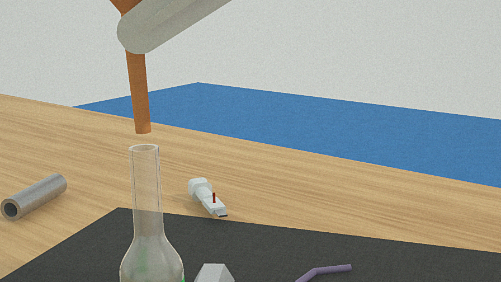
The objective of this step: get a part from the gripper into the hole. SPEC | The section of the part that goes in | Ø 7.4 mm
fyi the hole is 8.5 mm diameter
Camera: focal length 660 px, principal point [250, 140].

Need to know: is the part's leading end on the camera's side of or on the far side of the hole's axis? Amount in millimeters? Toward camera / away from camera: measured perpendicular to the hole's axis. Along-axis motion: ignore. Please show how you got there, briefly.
Bottom at [143, 132], hole at [143, 147]
Gap along the axis ≈ 3.1 mm
Pushed straight in, it lands at [144, 140]
Its miss has a component of 7.3 px away from the camera
Scale that way ≈ 0.66 px/mm
Offset = 7.3 / 0.66 = 11.1 mm
Answer: far side, 11.1 mm
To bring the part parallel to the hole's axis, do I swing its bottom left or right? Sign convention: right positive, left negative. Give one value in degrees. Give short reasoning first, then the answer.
Bottom at [143, 132]
30 mm back along its center line: [135, 53]
If it were straight, that would be at [138, 53]
The difference has a component of 3.3 px left
At about 2.74 px/mm, that's 3.3 / 2.74 = 1.2 mm
Its upper end leans asin(1.2 / 30) = 2° that way, so its bottom points right
Answer: -2
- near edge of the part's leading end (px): [143, 134]
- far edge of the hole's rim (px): [143, 144]
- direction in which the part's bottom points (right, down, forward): [0.06, 0.97, 0.25]
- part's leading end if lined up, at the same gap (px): [143, 139]
